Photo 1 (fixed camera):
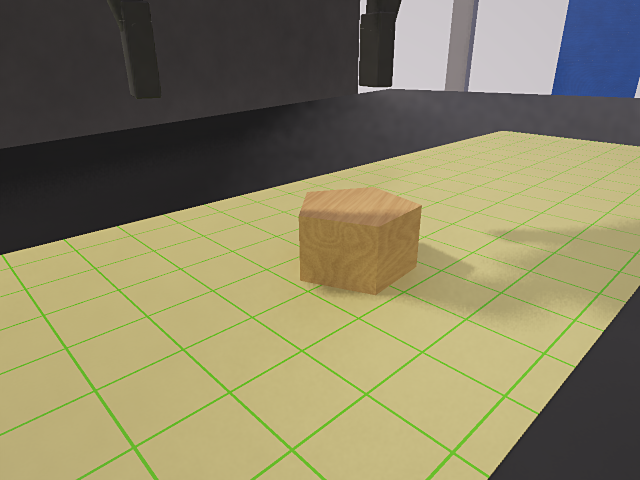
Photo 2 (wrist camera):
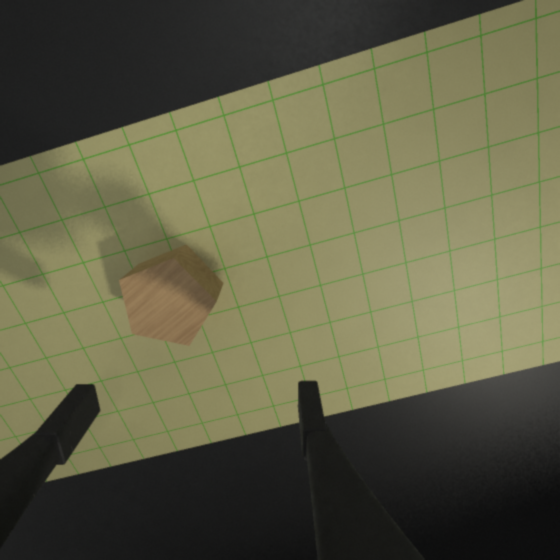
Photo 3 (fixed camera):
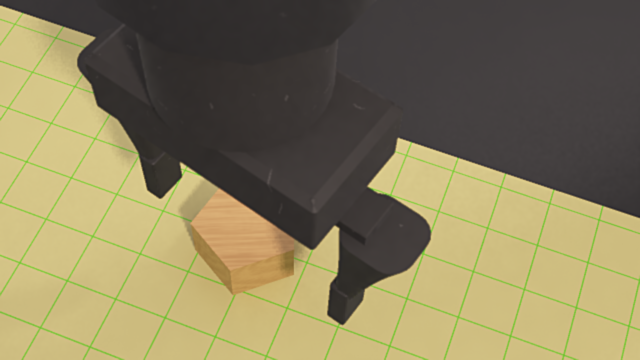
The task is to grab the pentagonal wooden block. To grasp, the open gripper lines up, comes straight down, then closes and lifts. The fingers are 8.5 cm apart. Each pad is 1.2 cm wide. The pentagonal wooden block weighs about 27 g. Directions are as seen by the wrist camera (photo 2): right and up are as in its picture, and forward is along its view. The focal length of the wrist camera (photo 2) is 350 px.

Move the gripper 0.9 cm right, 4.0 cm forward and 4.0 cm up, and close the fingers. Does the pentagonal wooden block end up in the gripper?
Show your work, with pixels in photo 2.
Open fingertips: (153, 299) and (311, 297)
Their height above the table: 1.9 cm
Way in: a finger hits the pentagonal wooden block at (133, 293).
Answer: No.

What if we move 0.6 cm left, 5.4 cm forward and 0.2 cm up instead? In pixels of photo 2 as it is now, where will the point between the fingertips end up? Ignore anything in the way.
(209, 361)

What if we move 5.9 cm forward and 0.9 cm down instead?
(221, 377)
